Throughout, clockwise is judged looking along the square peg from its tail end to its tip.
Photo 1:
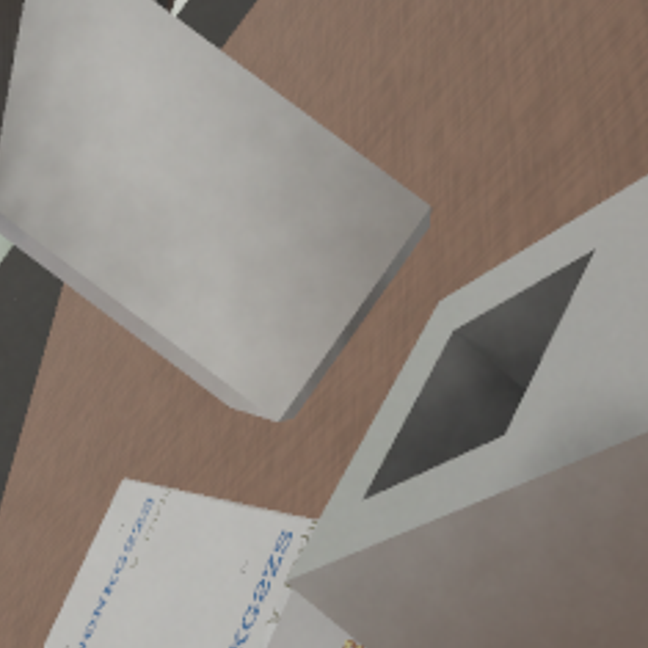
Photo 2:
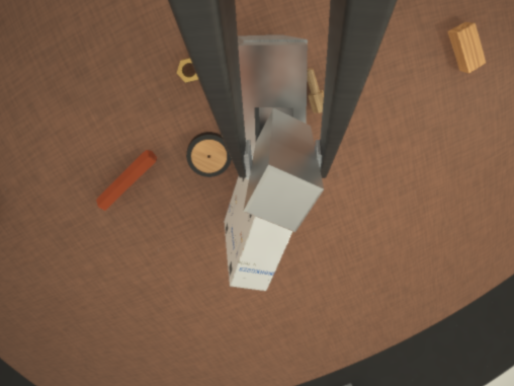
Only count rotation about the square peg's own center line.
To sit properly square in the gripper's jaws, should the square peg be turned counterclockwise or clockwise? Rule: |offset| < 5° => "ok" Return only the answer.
counterclockwise
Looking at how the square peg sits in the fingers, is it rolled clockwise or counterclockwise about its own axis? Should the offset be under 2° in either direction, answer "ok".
clockwise
